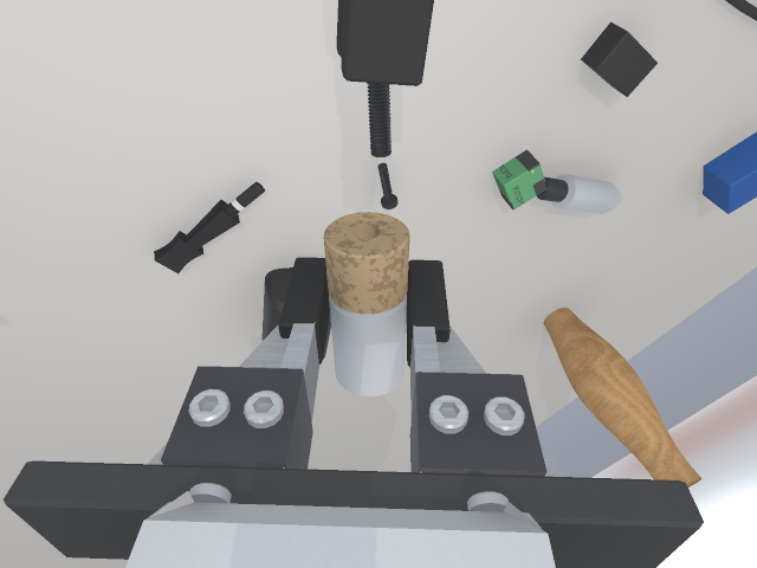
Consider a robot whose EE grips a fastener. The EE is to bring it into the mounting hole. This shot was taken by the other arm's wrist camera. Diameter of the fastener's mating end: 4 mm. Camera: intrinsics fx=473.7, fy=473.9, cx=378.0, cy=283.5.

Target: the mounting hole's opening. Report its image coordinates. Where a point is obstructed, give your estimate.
(366, 232)

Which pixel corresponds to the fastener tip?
(381, 153)

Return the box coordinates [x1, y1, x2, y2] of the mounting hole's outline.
[353, 225, 380, 239]

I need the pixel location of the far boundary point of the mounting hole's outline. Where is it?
(366, 225)

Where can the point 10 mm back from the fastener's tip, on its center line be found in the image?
(379, 98)

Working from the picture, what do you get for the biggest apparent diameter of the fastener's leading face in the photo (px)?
21

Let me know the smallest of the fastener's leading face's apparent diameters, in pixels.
8

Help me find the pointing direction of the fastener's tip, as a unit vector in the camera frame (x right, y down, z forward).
[0.04, 0.79, 0.61]

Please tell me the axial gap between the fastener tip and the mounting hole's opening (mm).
14.3

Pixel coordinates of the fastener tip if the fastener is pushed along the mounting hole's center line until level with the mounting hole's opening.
(381, 220)

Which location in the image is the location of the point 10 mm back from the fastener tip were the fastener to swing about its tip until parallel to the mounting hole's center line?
(381, 98)

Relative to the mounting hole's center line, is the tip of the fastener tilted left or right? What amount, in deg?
2° right

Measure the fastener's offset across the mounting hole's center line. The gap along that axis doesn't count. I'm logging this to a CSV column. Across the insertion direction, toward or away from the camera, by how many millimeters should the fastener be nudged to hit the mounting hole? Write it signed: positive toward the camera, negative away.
4.6

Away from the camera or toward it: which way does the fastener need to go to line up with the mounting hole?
toward
